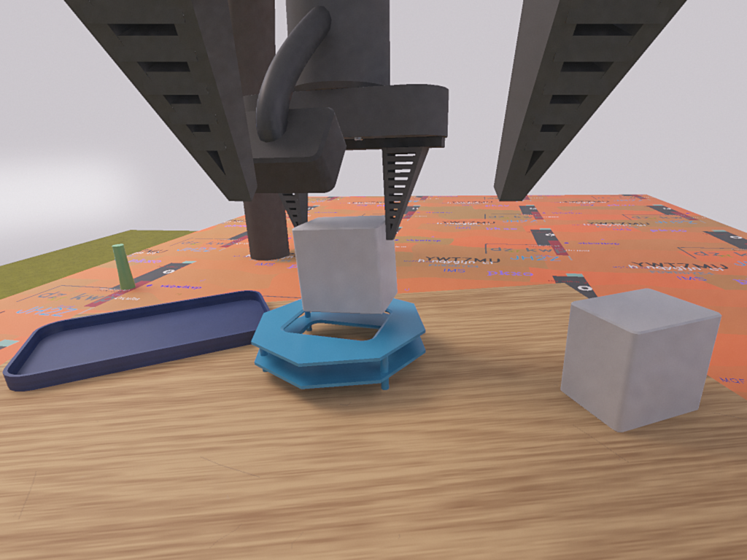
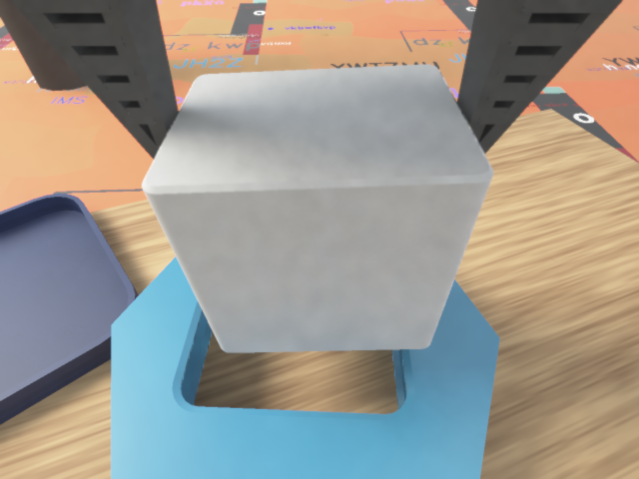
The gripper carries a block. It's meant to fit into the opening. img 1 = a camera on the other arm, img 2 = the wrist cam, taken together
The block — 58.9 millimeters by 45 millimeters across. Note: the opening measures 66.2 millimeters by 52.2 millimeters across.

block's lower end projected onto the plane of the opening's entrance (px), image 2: (323, 306)
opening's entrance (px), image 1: (338, 319)

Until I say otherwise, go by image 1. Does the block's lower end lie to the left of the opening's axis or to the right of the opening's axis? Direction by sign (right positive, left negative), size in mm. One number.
+10.6

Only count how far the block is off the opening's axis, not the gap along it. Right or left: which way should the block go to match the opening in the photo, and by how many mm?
Left, 10.6 mm

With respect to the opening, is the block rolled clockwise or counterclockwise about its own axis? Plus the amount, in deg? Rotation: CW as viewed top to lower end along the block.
counterclockwise, 2.3 deg

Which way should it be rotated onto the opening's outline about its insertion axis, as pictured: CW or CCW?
CW
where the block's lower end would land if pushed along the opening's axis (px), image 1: (352, 316)
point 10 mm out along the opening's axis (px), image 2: (296, 308)
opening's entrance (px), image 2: (297, 325)

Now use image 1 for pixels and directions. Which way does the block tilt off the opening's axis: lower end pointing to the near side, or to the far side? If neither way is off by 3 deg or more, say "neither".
neither
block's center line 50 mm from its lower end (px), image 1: (345, 233)
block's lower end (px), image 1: (351, 301)

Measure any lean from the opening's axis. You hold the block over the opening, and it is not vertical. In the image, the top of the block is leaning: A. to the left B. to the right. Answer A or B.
A
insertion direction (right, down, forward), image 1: [0.04, 0.94, 0.33]

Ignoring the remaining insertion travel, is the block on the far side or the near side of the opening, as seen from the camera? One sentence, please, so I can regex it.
It is on the far side.

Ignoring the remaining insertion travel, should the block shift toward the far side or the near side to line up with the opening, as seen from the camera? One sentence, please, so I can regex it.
It should shift toward the near side.
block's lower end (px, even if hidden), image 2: (323, 286)

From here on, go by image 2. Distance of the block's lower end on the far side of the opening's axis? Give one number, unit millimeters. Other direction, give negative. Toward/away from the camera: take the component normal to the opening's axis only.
+7.1
